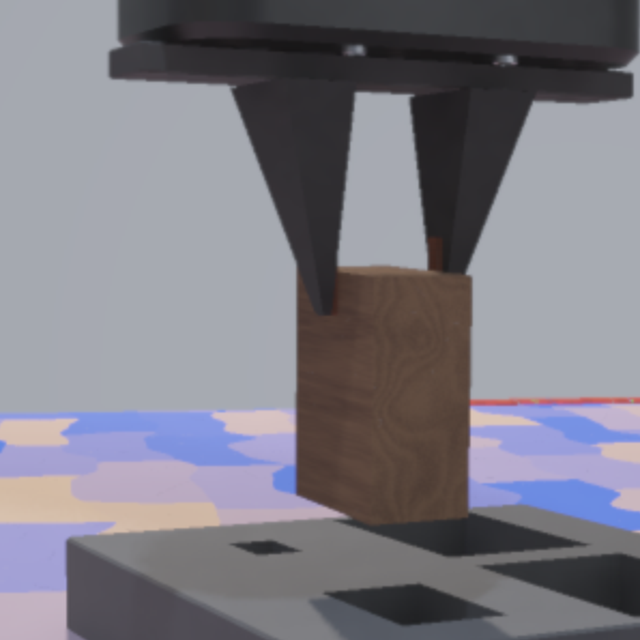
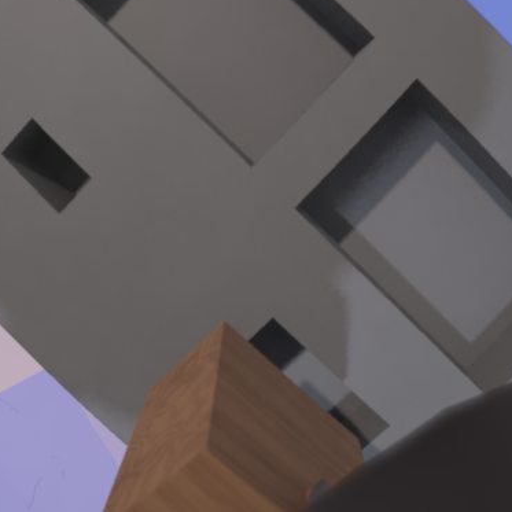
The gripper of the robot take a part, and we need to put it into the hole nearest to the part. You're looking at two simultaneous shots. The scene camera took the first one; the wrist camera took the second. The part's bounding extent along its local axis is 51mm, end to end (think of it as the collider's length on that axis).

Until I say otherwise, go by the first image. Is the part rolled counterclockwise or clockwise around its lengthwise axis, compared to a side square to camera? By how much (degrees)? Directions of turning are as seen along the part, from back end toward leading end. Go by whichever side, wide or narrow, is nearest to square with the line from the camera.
25 degrees counterclockwise
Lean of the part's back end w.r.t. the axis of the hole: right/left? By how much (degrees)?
1 degree right
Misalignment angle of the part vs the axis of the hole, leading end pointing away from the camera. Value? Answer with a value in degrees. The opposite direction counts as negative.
2
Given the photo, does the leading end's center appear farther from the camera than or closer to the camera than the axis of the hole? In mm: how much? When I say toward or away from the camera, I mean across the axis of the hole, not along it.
10 mm farther
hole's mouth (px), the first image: (411, 603)
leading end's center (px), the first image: (379, 505)
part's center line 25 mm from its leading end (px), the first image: (380, 391)
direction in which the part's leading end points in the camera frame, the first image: [-0.02, 0.99, 0.11]
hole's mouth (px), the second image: (297, 406)
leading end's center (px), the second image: (255, 416)
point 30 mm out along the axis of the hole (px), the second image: (303, 468)
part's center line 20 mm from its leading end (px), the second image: (254, 466)
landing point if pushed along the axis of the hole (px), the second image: (257, 381)
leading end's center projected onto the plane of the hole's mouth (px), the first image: (379, 595)
